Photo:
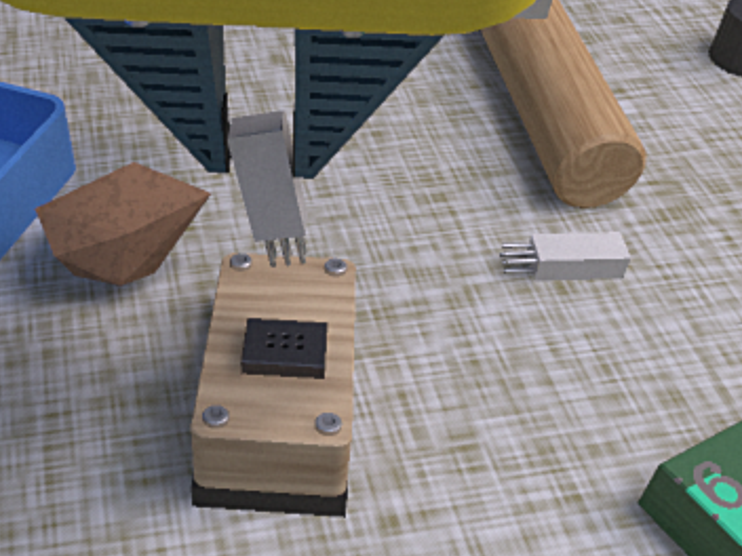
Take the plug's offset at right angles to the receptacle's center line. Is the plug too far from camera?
Yes
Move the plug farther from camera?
No
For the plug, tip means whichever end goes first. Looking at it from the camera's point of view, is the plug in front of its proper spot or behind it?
behind
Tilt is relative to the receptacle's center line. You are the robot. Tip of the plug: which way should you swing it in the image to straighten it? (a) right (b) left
b
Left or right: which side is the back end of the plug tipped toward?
Left
